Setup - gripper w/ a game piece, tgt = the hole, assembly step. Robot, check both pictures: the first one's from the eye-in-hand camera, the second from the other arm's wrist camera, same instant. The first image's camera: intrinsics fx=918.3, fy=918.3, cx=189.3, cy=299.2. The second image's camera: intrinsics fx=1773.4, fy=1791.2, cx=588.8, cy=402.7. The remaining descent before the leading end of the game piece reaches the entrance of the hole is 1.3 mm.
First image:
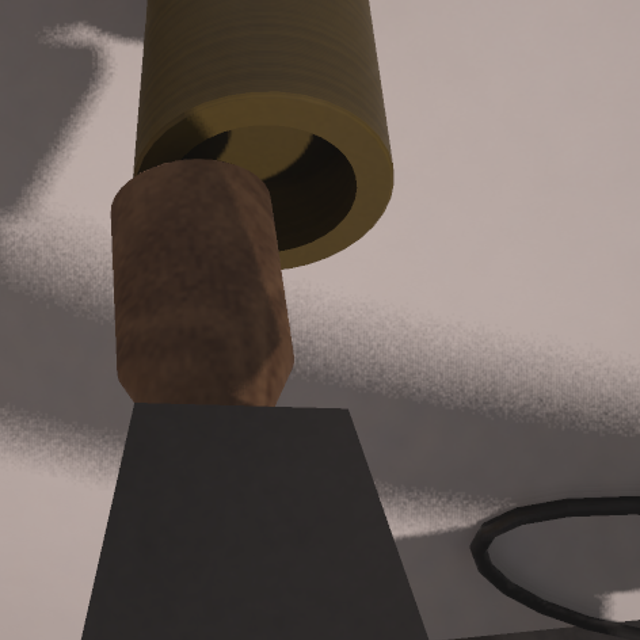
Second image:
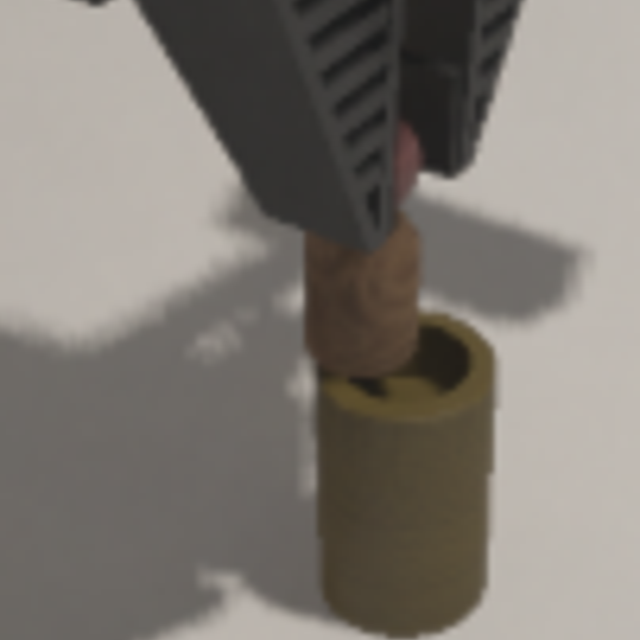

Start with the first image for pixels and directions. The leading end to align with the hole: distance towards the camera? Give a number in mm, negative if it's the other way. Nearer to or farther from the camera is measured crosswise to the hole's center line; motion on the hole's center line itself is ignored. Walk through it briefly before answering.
The first image: leading end at (190, 206), hole at (262, 194)
The second image: leading end at (359, 340), hole at (405, 360)
Let g be the gap along the axis, d the offset away from the first image's camera, and s the offset to the right in the first image
s ≈ -7.5 mm
In the first image it looks 1.0 mm out along the axis: 0.74 g + 0.67 d + 0.04 s = 1.0
In the second image it looks 2.9 mm out along the axis: 0.79 g - 0.54 d - 0.29 s = 2.9
Solving: g = 1.3 mm, d = 0.5 mm
Answer: 0.5

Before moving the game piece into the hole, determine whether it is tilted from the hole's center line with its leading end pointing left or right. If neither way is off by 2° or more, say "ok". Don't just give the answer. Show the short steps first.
Leading end at (190, 206)
20 mm back along its center line: (206, 379)
If it were straight, that would be at (185, 369)
The difference has a component of 20.5 px right
At about 10.75 px/mm, that's 20.5 / 10.75 = 1.9 mm
Its tail end leans asin(1.9 / 20) = 5° that way, so its leading end points left
Answer: Left

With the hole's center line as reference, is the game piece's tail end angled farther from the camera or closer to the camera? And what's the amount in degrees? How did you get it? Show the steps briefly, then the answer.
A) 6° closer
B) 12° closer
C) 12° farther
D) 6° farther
If it were straight, the game piece would be seen about 48° from end-on
It's seen about 54° from end-on
Its tail end leans 54 - 48 = 6° farther from the camera, so its leading end points closer to the camera
Answer: D

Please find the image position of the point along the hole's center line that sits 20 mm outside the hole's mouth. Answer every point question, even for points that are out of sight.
(267, 355)

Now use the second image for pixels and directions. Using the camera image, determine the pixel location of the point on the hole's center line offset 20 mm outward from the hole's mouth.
(406, 246)

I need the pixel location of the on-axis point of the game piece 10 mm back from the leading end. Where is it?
(361, 290)

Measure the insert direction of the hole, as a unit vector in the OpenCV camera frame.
[-0.07, 0.78, 0.62]

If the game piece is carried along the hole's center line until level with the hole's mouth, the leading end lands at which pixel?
(359, 347)

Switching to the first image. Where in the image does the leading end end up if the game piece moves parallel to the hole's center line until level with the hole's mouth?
(190, 197)
